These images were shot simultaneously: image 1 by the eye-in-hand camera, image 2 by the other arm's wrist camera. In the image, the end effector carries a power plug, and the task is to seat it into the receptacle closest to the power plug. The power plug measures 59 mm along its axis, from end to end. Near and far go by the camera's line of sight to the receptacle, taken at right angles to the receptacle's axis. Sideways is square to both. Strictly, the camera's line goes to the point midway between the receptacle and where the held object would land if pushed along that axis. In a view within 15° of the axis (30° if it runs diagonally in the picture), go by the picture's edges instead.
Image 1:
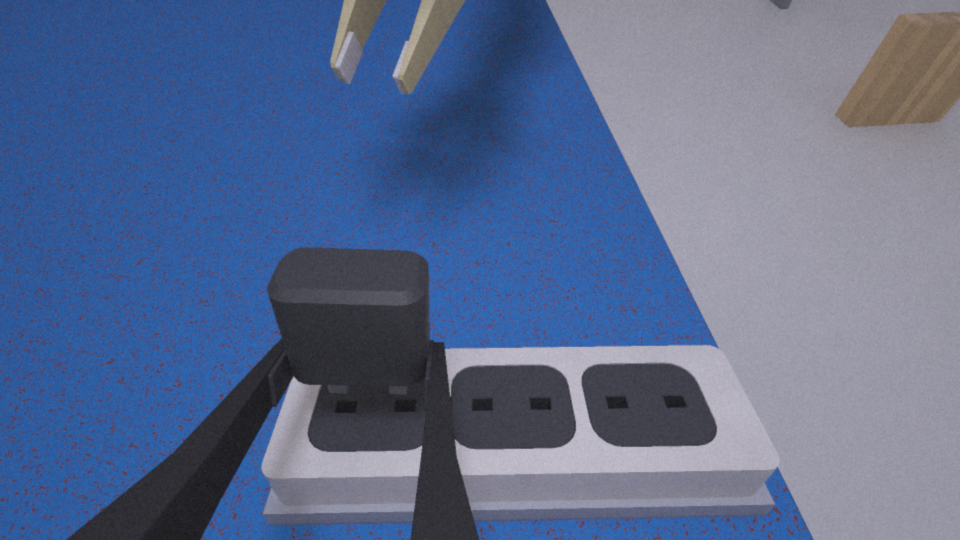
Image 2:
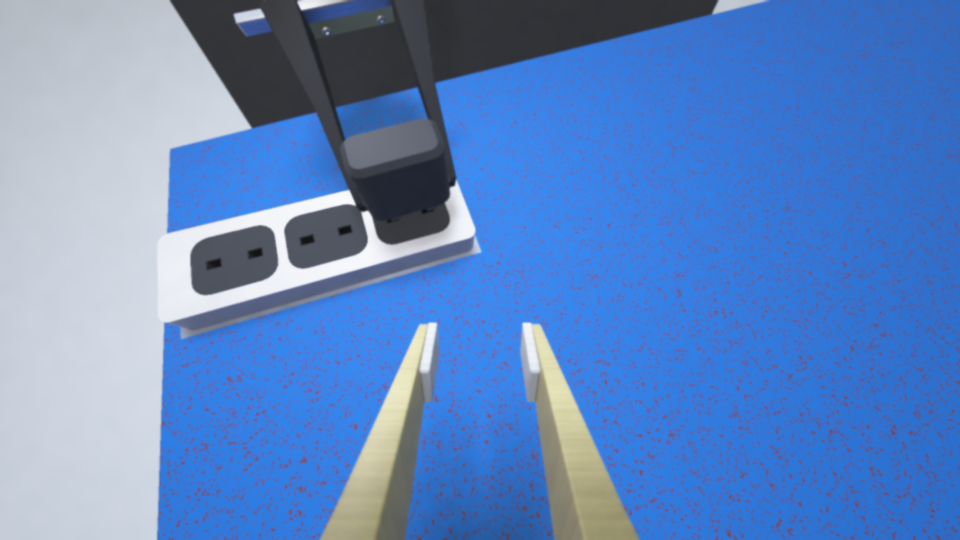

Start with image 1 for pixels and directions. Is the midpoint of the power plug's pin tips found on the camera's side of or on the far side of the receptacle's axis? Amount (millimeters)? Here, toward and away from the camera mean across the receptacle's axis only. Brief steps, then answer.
Image 1: tip at [369, 390], receptacle at [375, 405]
Image 2: tip at [414, 212], receptacle at [410, 213]
Let g be the gap along the axis, d the offset away from image 1's camera, and s the offset to the right in image 1
s ≈ -0.9 mm
In image 1 it looks 6.1 mm out along the axis: 0.59 g + 0.81 d = 6.1
In image 2 it looks 0.0 mm out along the axis: 0.54 g - 0.78 d - 0.33 s = 0.0
Solving: g = 5.0 mm, d = 3.9 mm
Final answer: 3.9 mm to the far side
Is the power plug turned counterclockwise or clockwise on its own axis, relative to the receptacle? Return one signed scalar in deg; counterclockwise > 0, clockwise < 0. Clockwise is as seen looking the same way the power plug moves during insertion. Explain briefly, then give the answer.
Across its tip, its midline runs from [330, 389] to [407, 390]
Matched to the receptacle, that would run from [330, 389] to [407, 390]
So it's rolled about 0°
Final answer: 0
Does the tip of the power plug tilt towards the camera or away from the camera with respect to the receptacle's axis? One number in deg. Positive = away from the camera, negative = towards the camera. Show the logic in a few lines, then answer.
Tip at [369, 390]
50 mm back along its center line: [353, 291]
If it were straight, that would be at [344, 290]
The difference has a component of 2.1 px towards the camera
At about 2.12 px/mm, that's 2.1 / 2.12 = 1.0 mm
Its tail end leans asin(1.0 / 50) = 1° that way, so its tip points away from the camera
Final answer: 1
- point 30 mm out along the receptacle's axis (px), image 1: [363, 353]
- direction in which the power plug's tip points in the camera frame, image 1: [-0.05, 0.77, 0.64]
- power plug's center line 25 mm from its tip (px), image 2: [406, 188]
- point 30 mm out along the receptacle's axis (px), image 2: [402, 183]
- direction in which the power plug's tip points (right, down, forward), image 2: [-0.01, 0.37, 0.93]
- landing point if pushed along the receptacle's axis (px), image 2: [415, 216]
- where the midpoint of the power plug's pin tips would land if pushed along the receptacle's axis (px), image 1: [371, 398]
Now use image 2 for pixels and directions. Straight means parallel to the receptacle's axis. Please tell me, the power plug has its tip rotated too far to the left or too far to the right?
Too far to the right.
